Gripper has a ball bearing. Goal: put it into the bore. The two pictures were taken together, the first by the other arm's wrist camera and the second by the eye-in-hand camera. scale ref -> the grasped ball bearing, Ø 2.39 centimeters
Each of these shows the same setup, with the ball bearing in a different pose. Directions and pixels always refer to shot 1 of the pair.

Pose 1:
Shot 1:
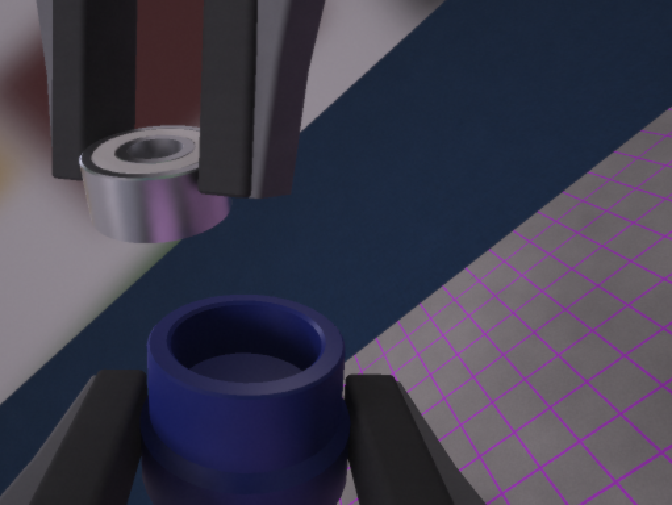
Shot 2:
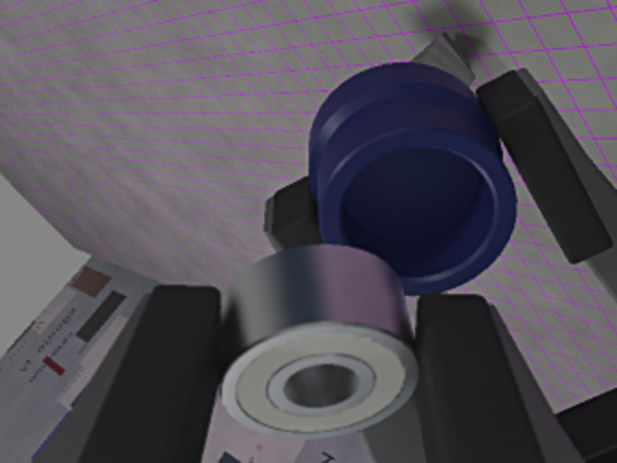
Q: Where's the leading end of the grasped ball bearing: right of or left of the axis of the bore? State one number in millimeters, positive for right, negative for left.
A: -14
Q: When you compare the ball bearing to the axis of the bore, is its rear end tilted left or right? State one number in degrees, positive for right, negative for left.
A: -4
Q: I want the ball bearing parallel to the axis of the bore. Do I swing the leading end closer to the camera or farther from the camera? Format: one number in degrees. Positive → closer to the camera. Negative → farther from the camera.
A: 13
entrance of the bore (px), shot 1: (246, 335)
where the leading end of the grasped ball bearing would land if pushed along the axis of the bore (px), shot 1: (165, 309)
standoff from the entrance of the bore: 19 mm

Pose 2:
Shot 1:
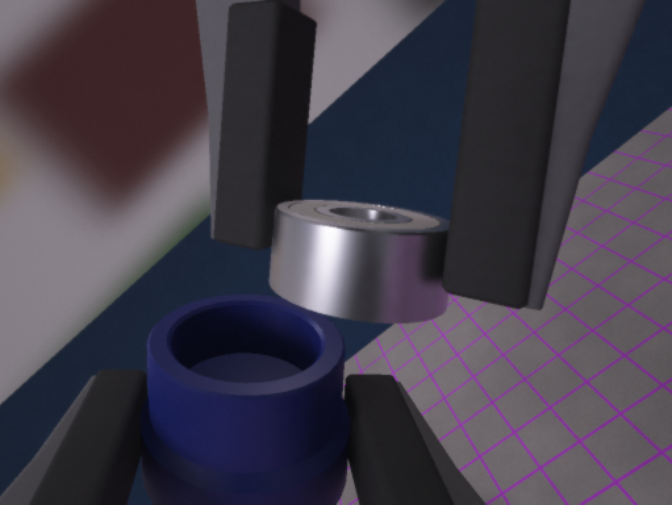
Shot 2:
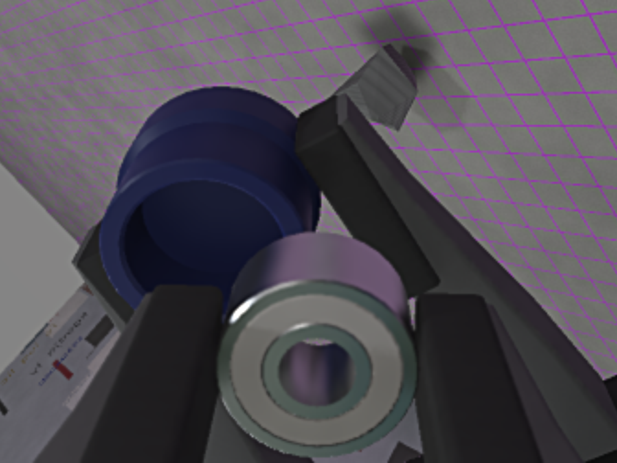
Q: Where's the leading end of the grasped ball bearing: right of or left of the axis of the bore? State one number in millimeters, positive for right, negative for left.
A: 16
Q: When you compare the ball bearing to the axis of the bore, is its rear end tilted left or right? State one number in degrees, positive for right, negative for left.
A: 3
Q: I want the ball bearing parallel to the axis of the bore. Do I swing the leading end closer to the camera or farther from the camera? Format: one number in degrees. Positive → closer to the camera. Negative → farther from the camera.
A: -6
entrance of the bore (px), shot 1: (246, 335)
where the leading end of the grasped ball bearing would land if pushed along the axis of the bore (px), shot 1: (349, 368)
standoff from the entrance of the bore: 12 mm

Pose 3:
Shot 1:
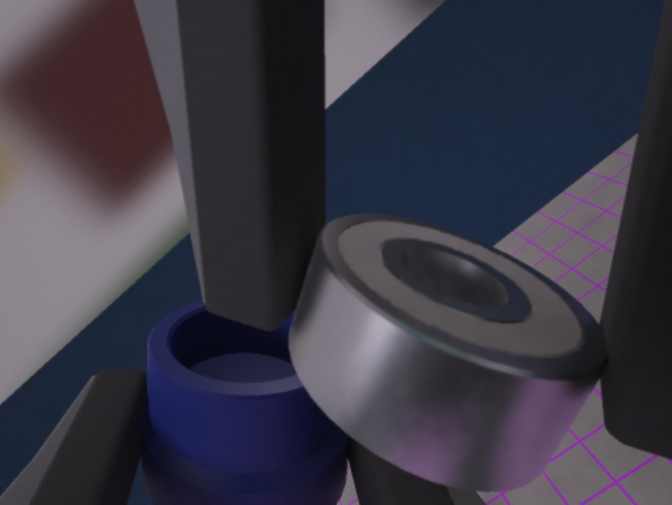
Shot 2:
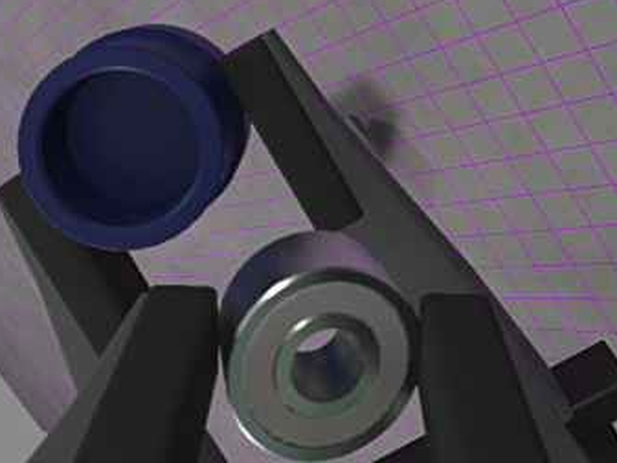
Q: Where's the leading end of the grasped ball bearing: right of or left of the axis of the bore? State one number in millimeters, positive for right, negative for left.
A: 20
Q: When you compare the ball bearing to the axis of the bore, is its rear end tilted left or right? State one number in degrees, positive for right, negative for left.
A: 13
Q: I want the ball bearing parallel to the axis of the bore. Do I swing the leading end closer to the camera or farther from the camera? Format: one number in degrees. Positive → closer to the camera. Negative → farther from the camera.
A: 7
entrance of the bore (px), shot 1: (246, 335)
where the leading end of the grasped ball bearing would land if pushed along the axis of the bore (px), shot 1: (399, 494)
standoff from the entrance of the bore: 14 mm
